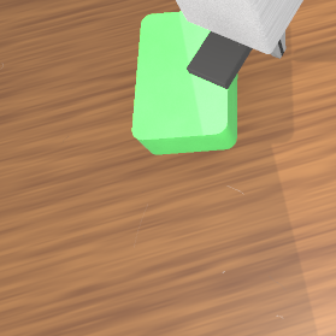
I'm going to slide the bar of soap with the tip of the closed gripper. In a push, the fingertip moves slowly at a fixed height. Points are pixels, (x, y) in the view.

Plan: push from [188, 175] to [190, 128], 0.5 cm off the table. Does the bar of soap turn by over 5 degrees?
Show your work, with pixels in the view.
In the view, it goes mostly up.
The center of mass is at [188, 80]. Projected to the push's height, it's at [192, 86].
The push's line passes through the center of mass.
Pushing up, through the center of mass, slides it with almost no turn.
Answer: No.
